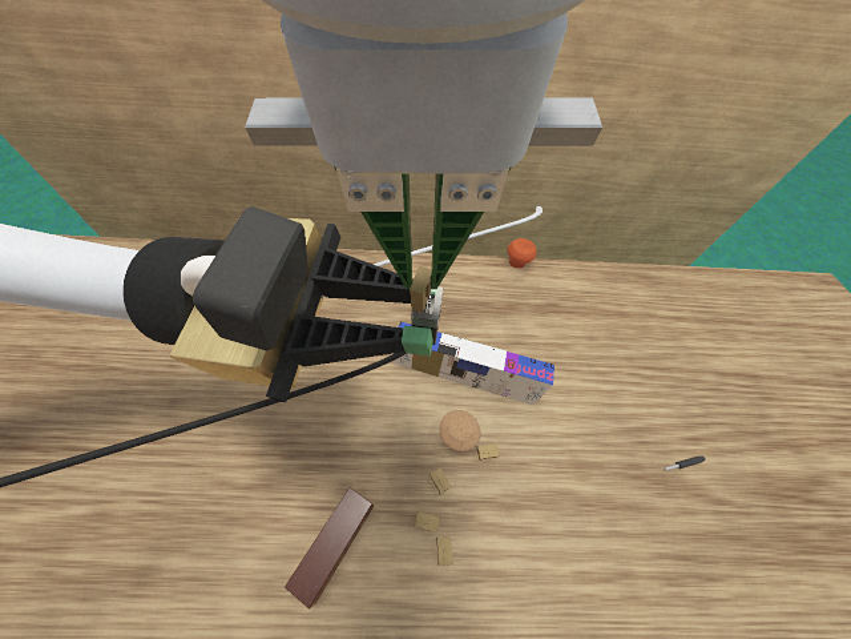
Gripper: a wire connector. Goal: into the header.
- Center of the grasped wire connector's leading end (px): x=420, y=301
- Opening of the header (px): x=427, y=301
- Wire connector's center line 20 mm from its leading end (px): x=420, y=282
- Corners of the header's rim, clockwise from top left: x=423, y=289, x=435, y=291, x=432, y=313, x=419, y=311
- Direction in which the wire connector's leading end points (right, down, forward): [0.01, 0.41, 0.91]
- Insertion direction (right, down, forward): [0.01, 0.41, 0.91]
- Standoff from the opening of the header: 0.9 mm
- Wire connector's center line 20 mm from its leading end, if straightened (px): x=420, y=282
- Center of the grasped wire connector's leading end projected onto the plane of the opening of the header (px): x=420, y=302
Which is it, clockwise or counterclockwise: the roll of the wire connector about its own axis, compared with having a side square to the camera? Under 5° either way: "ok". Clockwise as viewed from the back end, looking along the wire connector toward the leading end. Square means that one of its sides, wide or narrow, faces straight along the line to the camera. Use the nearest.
Clockwise
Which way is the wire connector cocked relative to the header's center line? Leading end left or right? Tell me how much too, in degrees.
0°
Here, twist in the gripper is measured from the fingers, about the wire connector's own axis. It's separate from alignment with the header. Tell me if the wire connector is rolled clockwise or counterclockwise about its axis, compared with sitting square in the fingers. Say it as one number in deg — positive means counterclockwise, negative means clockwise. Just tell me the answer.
-18
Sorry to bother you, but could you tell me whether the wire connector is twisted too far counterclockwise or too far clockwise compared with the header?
Clockwise
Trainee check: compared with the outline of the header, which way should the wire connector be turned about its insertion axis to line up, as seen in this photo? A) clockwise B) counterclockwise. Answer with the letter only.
B
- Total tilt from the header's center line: 0°
